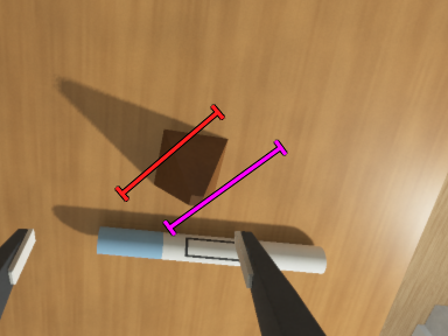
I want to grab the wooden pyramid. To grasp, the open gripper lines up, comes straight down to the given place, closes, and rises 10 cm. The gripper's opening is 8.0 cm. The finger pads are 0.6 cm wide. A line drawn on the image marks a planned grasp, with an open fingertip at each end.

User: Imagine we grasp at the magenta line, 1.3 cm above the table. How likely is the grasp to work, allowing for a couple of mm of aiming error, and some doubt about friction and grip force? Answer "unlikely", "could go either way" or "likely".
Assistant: unlikely
